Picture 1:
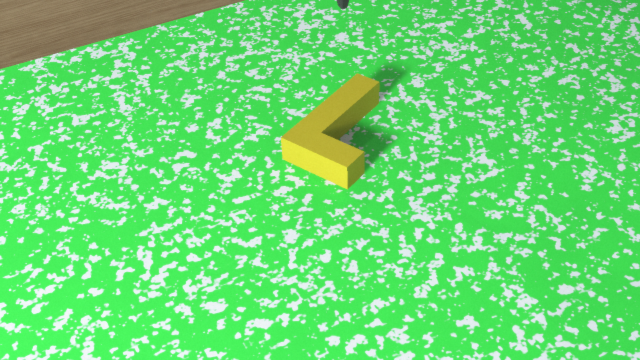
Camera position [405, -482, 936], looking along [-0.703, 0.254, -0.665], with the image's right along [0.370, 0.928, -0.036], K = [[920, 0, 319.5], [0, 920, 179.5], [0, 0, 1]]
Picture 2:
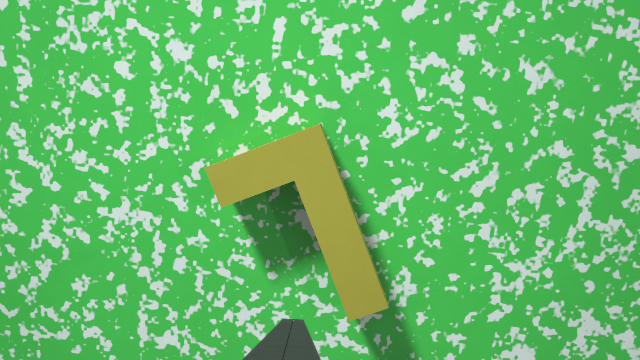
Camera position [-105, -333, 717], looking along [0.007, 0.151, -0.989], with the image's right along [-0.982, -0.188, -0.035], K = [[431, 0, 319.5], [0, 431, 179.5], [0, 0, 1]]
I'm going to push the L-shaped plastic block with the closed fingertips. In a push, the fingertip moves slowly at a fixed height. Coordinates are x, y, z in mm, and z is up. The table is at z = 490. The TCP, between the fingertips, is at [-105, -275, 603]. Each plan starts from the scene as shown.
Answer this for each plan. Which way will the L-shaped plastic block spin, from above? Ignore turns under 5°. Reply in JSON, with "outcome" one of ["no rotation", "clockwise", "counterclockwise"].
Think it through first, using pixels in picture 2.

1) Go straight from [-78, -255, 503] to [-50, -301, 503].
Center of mass: [311, 206]
Path: [253, 256] to [213, 159]
Looking along the push, its line passes 38 mm left of the center of mass.
Pushing on the left turns it clockwise.
Answer: {"outcome": "clockwise"}

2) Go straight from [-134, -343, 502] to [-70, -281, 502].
Center of mass: [311, 206]
Path: [397, 108] to [246, 204]
Looking along the push, its line passes 19 mm right of the center of mass.
Pushing on the right turns it counterclockwise.
Answer: {"outcome": "counterclockwise"}

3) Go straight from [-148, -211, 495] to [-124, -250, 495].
Center of mass: [311, 206]
Path: [368, 351] to [339, 276]
Looking along the push, its line passes 1 mm left of the center of mass.
That leaves almost no lever to turn it.
Answer: {"outcome": "no rotation"}

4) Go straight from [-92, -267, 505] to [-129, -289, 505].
Center of mass: [311, 206]
Path: [285, 240] to [364, 212]
Looking along the push, its line passes 11 mm right of the center of mass.
Pushing on the right turns it counterclockwise.
Answer: {"outcome": "counterclockwise"}

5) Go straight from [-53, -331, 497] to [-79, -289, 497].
Center of mass: [311, 206]
Path: [232, 100] to [268, 190]
Looking along the push, its line passes 19 mm right of the center of mass.
Pushing on the right turns it counterclockwise.
Answer: {"outcome": "counterclockwise"}

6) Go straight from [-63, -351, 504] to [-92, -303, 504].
Center of mass: [311, 206]
Path: [255, 63] to [297, 172]
The line of the push goes through the center of mass.
That leaves almost no lever to turn it.
Answer: {"outcome": "no rotation"}
